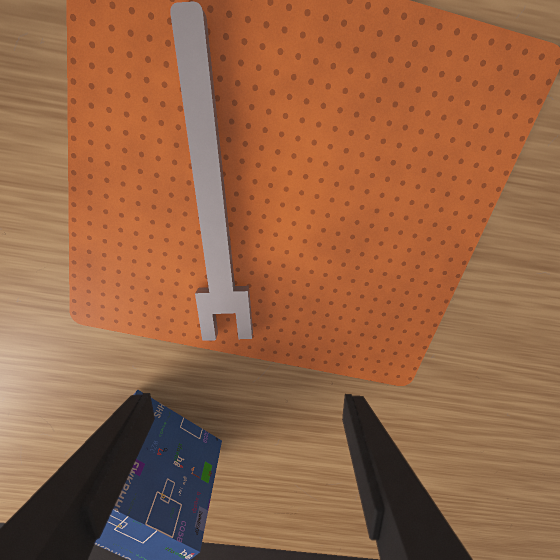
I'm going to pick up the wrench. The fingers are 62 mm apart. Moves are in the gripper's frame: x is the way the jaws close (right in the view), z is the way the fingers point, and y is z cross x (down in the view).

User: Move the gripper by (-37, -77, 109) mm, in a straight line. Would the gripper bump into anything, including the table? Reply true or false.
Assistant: false

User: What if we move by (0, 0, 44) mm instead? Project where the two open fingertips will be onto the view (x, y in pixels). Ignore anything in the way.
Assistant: (188, 334) and (325, 334)
